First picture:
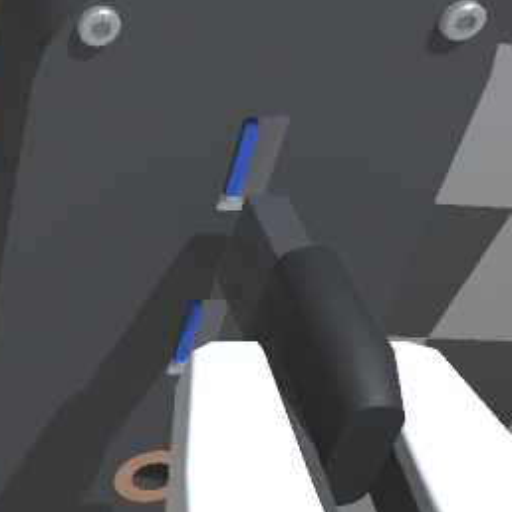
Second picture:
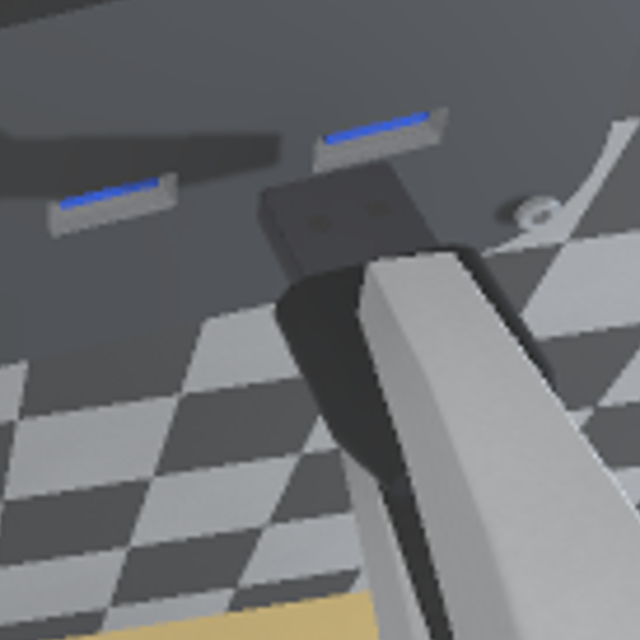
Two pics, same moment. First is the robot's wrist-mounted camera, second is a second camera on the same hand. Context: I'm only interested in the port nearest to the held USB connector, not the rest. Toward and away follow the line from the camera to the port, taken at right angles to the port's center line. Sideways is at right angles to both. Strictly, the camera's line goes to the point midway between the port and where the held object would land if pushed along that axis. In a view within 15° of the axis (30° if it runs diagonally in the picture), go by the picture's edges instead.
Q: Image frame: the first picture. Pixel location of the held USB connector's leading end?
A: (250, 238)
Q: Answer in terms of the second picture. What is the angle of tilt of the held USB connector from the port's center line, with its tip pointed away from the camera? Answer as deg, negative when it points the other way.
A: 0
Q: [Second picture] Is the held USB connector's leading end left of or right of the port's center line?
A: Left
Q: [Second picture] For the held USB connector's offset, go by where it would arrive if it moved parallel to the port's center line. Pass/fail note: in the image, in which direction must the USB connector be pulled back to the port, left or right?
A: Right
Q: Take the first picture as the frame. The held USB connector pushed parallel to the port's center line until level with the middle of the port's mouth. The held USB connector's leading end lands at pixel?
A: (239, 216)
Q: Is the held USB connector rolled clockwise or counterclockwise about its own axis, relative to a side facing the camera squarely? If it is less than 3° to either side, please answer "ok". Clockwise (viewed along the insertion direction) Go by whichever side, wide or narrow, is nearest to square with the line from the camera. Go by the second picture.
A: Clockwise
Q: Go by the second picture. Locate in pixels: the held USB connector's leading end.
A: (321, 189)
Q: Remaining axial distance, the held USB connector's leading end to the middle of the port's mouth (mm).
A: 3.9 mm
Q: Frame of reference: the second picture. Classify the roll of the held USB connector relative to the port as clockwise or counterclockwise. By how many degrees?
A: Clockwise, 1°
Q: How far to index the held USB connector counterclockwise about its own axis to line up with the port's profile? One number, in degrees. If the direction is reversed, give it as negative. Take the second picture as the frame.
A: 1
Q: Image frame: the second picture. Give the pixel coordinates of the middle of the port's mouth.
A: (379, 140)
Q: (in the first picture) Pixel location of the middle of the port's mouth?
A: (252, 164)
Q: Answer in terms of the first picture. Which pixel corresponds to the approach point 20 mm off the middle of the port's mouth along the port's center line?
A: (315, 286)
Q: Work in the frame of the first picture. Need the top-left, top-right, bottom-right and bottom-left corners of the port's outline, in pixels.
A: (244, 116), (290, 116), (259, 209), (216, 210)
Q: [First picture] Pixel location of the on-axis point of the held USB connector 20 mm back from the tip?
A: (312, 365)
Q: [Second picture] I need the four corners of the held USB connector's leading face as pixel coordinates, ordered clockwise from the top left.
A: (259, 187), (388, 158), (382, 191), (255, 220)
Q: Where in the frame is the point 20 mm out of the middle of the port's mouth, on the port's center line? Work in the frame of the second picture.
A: (476, 296)
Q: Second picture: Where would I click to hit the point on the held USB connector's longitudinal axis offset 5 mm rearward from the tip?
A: (342, 227)
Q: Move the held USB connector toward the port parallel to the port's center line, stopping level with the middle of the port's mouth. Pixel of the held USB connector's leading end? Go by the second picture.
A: (305, 161)
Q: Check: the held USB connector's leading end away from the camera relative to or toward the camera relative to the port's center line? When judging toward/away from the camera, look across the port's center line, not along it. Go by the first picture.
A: Away
